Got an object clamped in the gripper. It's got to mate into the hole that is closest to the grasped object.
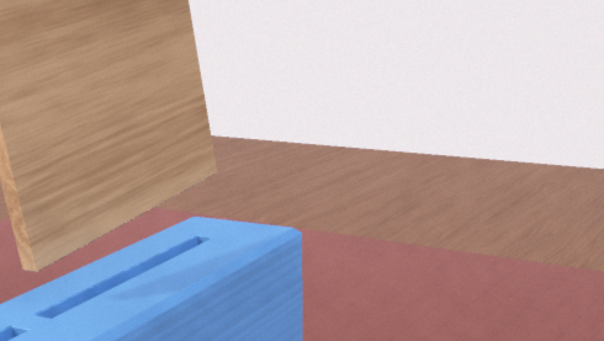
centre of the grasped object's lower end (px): (129, 217)
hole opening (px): (133, 271)
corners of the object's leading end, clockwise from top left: (23, 270), (204, 172), (217, 172), (37, 272)
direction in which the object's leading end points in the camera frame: [0.17, 0.91, 0.37]
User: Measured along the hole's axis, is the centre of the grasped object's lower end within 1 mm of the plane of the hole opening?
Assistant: no
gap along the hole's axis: 10.7 mm
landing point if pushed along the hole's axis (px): (133, 271)
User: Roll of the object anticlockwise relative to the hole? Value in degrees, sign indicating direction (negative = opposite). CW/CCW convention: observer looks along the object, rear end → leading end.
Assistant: -5.2
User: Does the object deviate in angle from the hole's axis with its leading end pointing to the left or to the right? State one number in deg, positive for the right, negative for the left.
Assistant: 7.7
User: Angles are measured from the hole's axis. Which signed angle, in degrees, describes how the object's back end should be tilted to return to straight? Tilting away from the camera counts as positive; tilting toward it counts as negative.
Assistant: +2.6°
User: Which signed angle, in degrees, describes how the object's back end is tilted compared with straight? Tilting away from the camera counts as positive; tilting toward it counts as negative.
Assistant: -2.6°
